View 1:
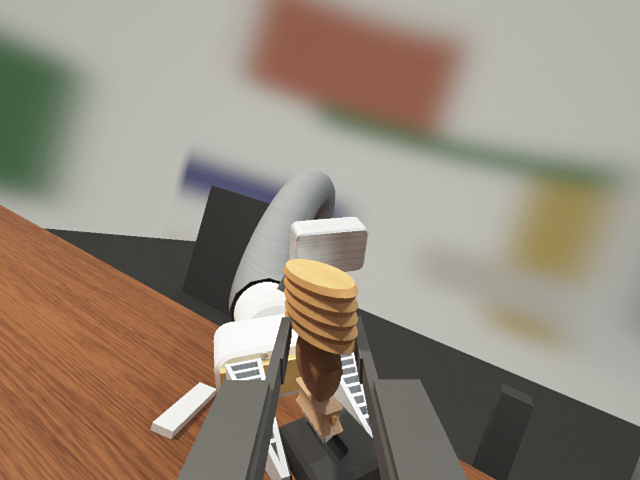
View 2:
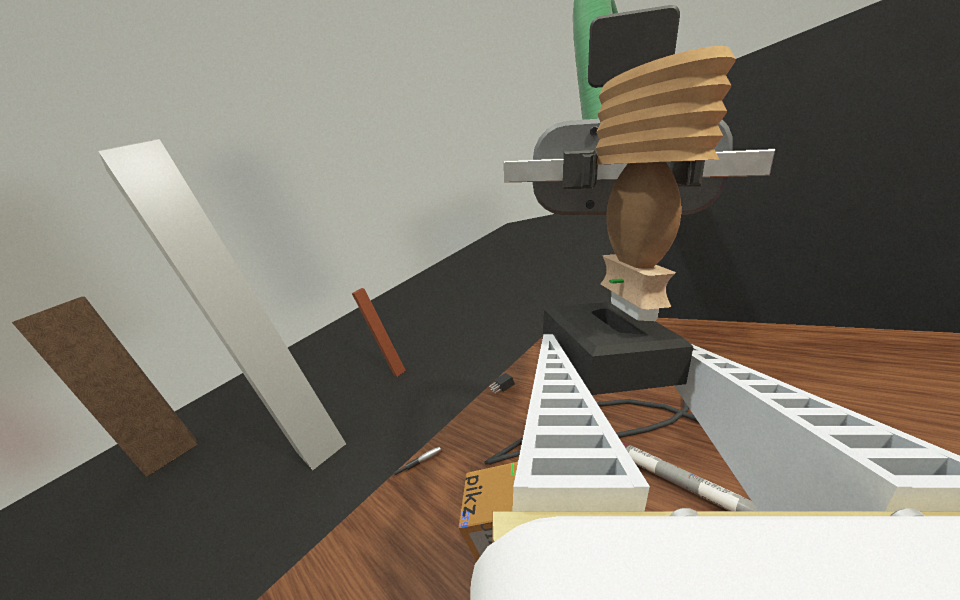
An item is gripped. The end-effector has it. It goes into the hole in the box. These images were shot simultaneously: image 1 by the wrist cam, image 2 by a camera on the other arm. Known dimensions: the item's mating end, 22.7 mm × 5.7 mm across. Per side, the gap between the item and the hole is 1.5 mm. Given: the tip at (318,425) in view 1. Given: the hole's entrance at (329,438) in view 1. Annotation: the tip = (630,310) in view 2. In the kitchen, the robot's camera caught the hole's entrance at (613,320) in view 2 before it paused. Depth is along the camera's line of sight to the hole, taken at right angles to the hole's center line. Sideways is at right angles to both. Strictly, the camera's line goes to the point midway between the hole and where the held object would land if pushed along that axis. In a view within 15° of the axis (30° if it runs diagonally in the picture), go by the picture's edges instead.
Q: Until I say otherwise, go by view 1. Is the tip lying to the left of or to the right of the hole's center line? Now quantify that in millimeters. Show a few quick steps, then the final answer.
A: Tip at (318,425), hole at (329,438)
Gap along the axis ≈ 5.2 mm
Pushed straight in, it lands at (318,435)
Its miss has a component of 10.9 px to the left
Scale that way ≈ 2.19 px/mm
Offset = 10.9 / 2.19 = 5.0 mm
So: Left, 5.0 mm

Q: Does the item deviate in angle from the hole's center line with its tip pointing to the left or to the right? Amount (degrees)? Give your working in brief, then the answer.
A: Tip at (318,425)
50 mm back along its center line: (317,322)
If it were straight, that would be at (314,323)
The difference has a component of 3.0 px to the right
At about 2.34 px/mm, that's 3.0 / 2.34 = 1.3 mm
Its rear end leans asin(1.3 / 50) = 1° that way, so its tip points to the left
So: Left, 1 deg

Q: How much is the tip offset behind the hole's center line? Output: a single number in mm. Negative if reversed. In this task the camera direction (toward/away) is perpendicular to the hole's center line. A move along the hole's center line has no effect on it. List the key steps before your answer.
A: View 1: tip at (318,425), hole at (329,438)
View 2: tip at (630,310), hole at (613,320)
Let g be the gap along the axis, d the offset away from view 1's camera, and s the offset to the right in view 1
s ≈ -5.0 mm
In view 1 it looks 5.2 mm out along the axis: 0.75 g + 0.66 d + 0.01 s = 5.2
In view 2 it looks 4.3 mm out along the axis: 0.94 g - 0.35 d - 0.03 s = 4.3
Solving: g = 5.2 mm, d = 2.1 mm
So: 2.1

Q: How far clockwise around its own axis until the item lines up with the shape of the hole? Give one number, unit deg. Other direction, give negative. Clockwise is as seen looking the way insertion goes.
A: -1
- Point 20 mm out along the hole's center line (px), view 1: (328,399)
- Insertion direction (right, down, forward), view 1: [0.03, 0.98, 0.20]
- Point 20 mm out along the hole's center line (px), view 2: (620,266)
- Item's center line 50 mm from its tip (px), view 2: (646,157)
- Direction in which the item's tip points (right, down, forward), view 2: [0.04, 0.94, 0.33]
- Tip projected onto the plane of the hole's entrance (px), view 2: (628,324)

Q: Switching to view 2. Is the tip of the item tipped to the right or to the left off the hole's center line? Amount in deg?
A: Right, 1 deg

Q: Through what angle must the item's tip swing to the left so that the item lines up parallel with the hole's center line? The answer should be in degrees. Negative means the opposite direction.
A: 1
